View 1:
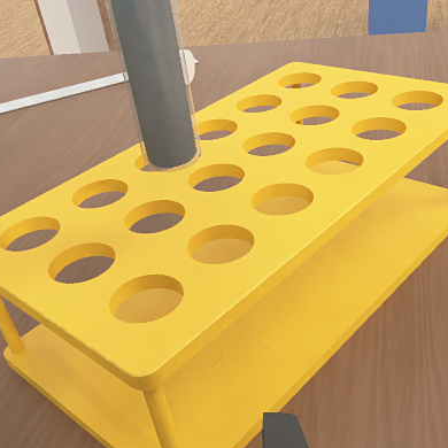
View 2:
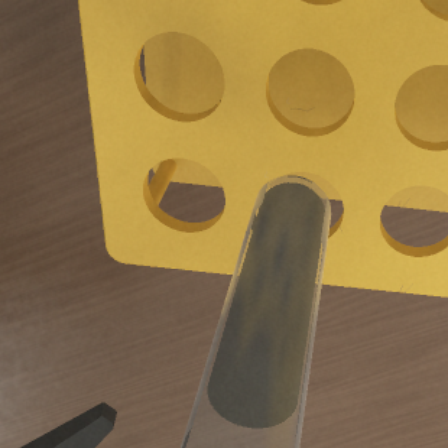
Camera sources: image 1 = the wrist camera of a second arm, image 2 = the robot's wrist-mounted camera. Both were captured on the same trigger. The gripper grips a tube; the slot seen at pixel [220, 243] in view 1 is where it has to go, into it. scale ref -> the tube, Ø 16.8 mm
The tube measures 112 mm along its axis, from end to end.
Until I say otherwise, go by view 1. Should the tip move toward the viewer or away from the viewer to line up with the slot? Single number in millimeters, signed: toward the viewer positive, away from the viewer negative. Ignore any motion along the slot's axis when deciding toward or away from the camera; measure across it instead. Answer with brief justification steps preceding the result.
View 1: tip at (173, 159), slot at (220, 243)
View 2: tip at (293, 208), slot at (303, 209)
Let g be the gap along the axis, d the offset away from view 1's camera, and s the offset to the right in view 1
s ≈ -9.1 mm
In view 1 it looks 26.1 mm out along the axis: 0.83 g + 0.56 d + 0.02 s = 26.1
In view 2 it looks 0.2 mm out along the axis: 0.48 g - 0.73 d + 0.48 s = 0.2
Solving: g = 24.9 mm, d = 10.1 mm
Answer: +10.1
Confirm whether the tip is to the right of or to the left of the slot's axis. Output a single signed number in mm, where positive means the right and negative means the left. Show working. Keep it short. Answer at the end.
Tip at (173, 159), slot at (220, 243)
Gap along the axis ≈ 25.0 mm
Pushed straight in, it lands at (188, 231)
Its miss has a component of 29.4 px to the left
Scale that way ≈ 3.24 px/mm
Offset = 29.4 / 3.24 = 9.1 mm
Answer: -9.1
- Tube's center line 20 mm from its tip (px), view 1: (159, 91)
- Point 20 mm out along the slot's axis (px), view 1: (210, 185)
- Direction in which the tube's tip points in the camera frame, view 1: [0.13, 0.78, 0.61]
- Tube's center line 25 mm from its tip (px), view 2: (280, 269)
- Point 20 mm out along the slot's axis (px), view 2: (295, 249)
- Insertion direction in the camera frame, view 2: [0.01, -0.61, 0.79]
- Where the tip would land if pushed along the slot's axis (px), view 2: (303, 160)
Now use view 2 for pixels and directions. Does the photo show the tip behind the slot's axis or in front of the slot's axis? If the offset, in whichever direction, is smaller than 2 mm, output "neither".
In front
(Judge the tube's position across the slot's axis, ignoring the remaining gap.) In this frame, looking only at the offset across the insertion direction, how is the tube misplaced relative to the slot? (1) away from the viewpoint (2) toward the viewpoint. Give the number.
2
